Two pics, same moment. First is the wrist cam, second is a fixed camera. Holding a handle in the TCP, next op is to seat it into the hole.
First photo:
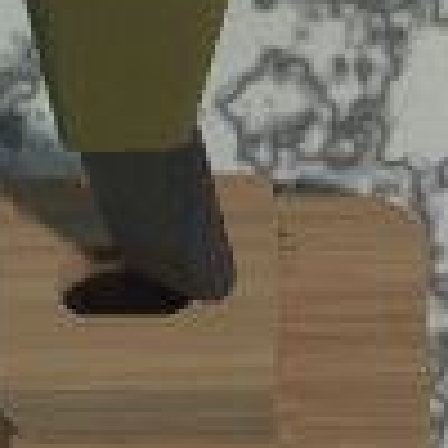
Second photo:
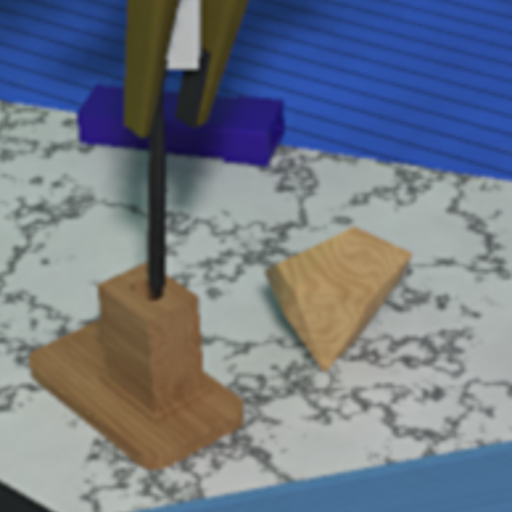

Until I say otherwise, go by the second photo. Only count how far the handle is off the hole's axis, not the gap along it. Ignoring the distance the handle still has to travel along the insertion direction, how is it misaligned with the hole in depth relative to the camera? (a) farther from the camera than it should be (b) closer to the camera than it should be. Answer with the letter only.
b
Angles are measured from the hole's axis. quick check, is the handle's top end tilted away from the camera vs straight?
yes
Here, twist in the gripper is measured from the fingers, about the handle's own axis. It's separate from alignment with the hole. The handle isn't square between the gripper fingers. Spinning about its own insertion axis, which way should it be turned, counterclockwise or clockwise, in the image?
counterclockwise
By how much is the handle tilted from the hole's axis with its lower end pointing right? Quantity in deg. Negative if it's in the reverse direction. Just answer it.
-5
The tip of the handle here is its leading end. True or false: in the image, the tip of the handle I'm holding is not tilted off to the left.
False
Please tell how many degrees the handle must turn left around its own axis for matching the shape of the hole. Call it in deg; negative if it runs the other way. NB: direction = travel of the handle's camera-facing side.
-28
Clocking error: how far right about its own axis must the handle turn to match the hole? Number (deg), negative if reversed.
28
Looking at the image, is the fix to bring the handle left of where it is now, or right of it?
The fix is to bring it left.
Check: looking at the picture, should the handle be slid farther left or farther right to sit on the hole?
Farther left
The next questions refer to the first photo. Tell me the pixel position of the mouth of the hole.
(127, 281)
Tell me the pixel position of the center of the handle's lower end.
(181, 275)
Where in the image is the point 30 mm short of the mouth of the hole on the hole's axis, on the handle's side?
(97, 205)
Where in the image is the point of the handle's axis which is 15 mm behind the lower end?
(161, 216)
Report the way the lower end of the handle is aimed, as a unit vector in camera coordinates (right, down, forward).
[0.13, 0.16, 0.98]
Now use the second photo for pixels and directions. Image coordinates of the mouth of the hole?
(147, 290)
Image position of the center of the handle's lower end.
(156, 290)
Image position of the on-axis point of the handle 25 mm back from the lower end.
(156, 216)
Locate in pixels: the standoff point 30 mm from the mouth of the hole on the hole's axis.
(140, 208)
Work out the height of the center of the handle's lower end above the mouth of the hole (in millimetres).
2.7
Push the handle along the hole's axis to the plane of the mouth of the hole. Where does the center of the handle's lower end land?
(156, 297)
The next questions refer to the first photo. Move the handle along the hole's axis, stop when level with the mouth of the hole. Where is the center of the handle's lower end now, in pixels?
(182, 282)
